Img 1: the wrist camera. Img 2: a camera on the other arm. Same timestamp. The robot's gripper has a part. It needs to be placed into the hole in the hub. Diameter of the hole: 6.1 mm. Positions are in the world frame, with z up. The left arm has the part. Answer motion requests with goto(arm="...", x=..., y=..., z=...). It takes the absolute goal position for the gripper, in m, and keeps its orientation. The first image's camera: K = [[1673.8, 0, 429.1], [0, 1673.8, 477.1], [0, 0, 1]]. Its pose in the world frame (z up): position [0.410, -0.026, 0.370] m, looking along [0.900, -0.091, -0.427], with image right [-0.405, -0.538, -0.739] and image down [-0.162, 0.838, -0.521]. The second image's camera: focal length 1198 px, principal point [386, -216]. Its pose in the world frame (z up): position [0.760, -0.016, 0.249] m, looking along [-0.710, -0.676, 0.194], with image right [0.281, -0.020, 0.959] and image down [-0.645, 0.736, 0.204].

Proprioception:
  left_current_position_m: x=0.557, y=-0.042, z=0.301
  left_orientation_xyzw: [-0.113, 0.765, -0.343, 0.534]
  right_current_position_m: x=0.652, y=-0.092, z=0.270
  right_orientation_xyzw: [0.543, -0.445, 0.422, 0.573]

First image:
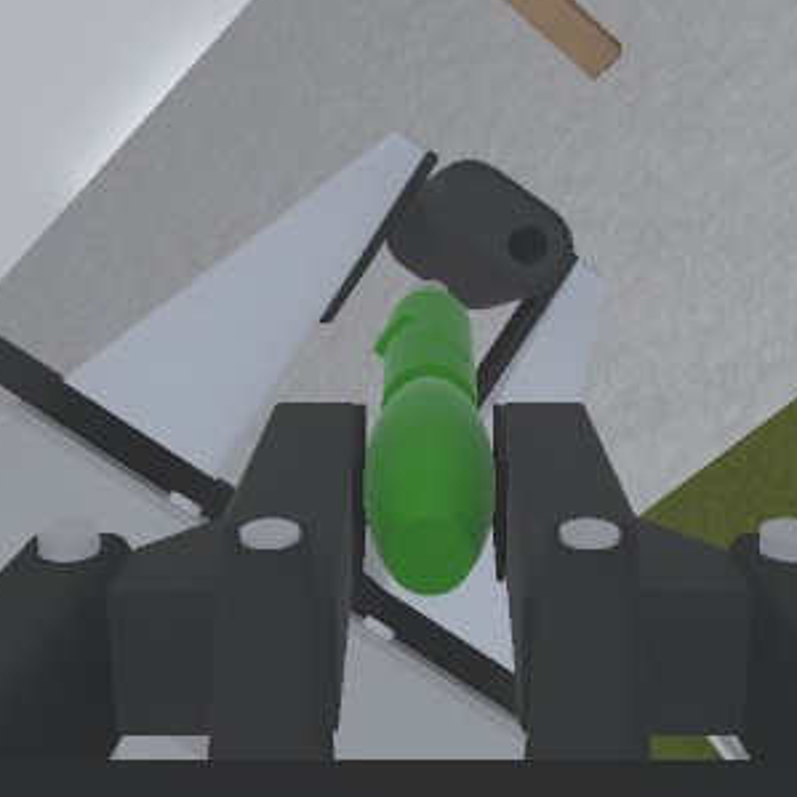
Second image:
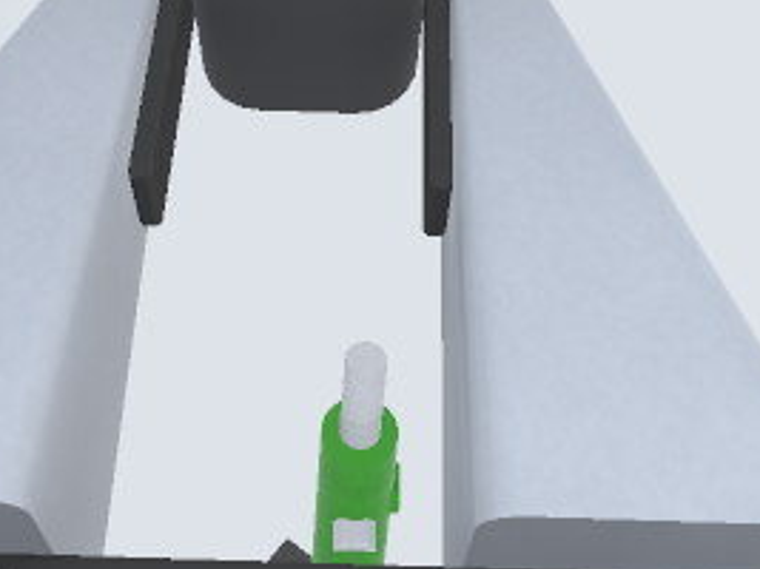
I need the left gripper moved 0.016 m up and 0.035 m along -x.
goto(arm="left", x=0.522, y=-0.042, z=0.317)
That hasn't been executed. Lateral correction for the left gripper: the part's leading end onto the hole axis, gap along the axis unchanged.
goto(arm="left", x=0.554, y=-0.064, z=0.289)
